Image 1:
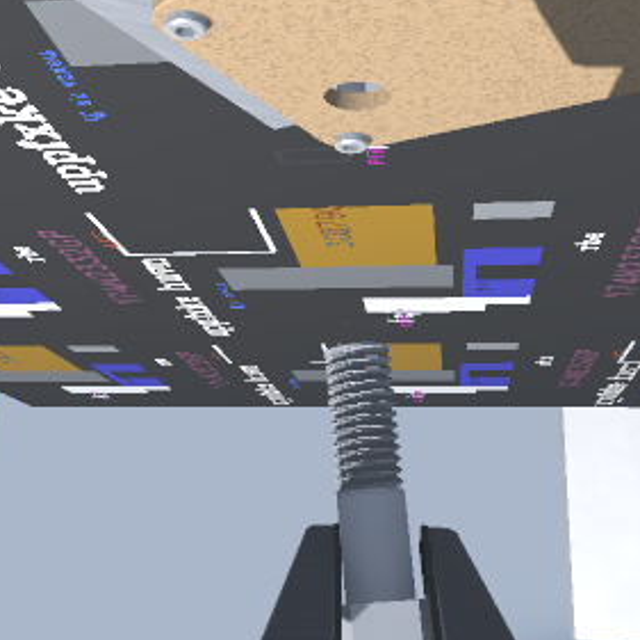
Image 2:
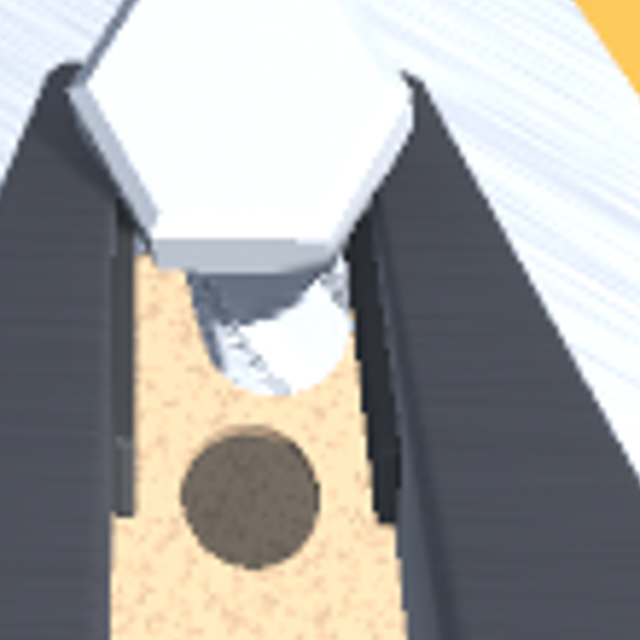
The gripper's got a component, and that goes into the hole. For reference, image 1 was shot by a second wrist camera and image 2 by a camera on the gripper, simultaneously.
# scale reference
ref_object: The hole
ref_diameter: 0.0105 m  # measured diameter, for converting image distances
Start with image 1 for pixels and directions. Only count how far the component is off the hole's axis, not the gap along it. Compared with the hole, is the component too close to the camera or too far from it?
Too far
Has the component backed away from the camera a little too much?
Yes
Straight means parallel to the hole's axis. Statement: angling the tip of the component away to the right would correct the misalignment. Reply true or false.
true
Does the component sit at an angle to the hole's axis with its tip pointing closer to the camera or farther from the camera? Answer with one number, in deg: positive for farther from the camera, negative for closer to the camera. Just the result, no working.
0
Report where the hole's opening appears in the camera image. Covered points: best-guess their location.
(357, 96)
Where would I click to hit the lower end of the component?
(356, 349)
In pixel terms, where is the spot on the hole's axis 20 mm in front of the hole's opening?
(356, 217)
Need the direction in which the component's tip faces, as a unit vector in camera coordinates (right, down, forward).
[-0.07, -0.95, 0.31]
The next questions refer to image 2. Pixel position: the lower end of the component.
(274, 319)
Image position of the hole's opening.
(250, 495)
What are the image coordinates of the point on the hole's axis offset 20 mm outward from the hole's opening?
(262, 424)
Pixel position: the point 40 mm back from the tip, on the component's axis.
(238, 97)
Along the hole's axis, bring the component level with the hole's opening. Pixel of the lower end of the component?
(248, 476)
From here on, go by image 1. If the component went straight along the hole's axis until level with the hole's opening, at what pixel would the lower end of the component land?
(357, 100)
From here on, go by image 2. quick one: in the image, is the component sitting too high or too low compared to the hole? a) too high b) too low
a
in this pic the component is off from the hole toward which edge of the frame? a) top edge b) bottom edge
a
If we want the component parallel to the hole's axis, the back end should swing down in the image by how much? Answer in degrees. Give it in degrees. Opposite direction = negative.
0
